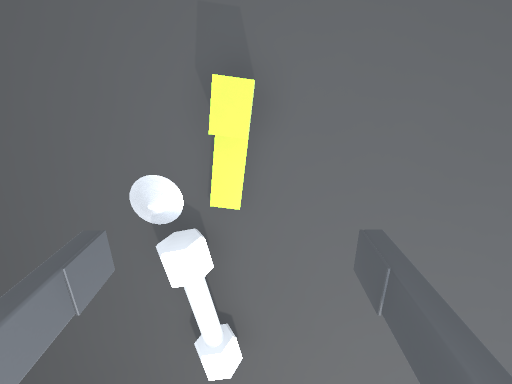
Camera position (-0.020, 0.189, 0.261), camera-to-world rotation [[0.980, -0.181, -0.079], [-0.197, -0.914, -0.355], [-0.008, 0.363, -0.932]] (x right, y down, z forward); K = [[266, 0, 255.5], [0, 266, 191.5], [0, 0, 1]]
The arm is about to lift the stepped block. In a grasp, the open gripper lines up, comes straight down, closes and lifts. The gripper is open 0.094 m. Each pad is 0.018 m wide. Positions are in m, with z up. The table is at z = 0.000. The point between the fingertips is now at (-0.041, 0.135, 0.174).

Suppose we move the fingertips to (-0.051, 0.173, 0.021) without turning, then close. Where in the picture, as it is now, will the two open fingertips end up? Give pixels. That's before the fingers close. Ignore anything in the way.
(173, 116) and (281, 115)

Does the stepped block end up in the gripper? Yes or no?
Yes
